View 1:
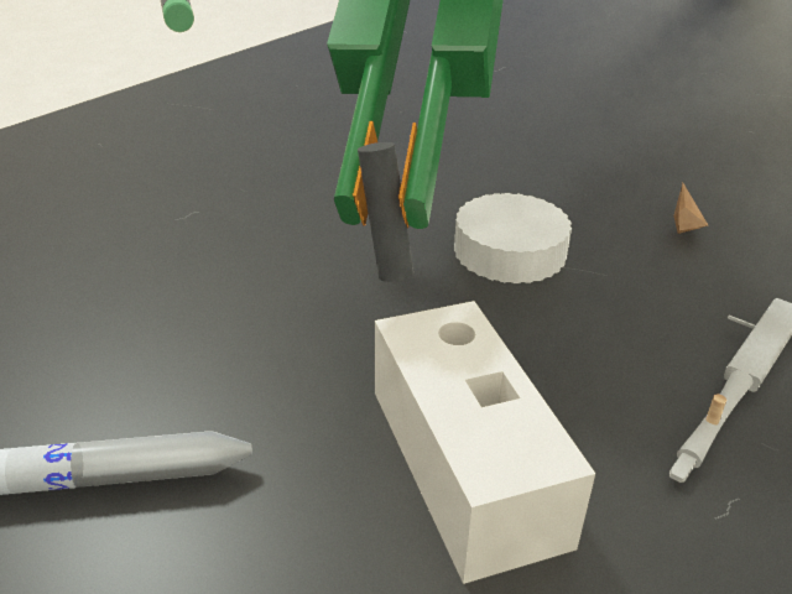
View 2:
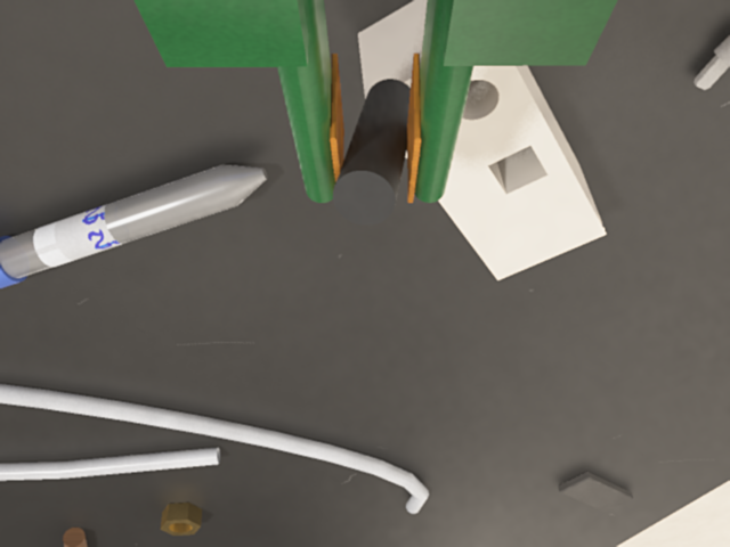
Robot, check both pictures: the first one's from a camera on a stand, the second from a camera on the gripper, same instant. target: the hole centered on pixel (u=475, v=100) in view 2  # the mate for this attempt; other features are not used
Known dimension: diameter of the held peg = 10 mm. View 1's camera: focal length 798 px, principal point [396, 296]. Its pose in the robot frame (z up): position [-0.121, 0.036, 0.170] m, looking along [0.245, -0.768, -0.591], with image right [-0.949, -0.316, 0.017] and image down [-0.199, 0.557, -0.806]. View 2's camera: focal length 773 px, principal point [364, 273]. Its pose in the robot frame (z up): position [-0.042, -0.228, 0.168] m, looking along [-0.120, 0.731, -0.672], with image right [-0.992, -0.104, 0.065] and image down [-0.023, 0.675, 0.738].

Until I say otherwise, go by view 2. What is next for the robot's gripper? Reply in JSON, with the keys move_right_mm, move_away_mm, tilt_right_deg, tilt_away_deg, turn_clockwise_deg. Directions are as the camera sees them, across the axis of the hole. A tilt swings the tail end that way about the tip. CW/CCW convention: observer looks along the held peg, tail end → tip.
{"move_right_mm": 16.8, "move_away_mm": 12.5, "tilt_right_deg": 9, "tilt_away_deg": 14, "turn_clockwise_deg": 0}
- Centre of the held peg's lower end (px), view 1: [396, 275]
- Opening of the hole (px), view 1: [456, 333]
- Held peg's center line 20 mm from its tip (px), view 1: [385, 207]
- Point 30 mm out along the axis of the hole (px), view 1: [464, 242]
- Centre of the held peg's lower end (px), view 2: [391, 103]
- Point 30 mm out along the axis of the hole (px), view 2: [500, 193]
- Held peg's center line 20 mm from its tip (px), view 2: [377, 149]
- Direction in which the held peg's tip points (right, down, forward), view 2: [0.15, -0.59, 0.80]
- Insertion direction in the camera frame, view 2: [-0.06, -0.74, 0.67]
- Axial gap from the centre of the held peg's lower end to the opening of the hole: 11 mm
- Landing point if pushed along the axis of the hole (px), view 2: [386, 70]
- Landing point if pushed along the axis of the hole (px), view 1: [395, 306]

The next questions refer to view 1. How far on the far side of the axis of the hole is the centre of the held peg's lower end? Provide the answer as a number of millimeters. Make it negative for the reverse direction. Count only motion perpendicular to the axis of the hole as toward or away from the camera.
11

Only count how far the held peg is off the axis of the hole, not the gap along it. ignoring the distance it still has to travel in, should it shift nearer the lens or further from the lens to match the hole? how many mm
nearer the lens, 11 mm

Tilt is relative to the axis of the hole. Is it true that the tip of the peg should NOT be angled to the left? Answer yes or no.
no

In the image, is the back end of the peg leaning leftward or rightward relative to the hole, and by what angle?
Leftward, 10°
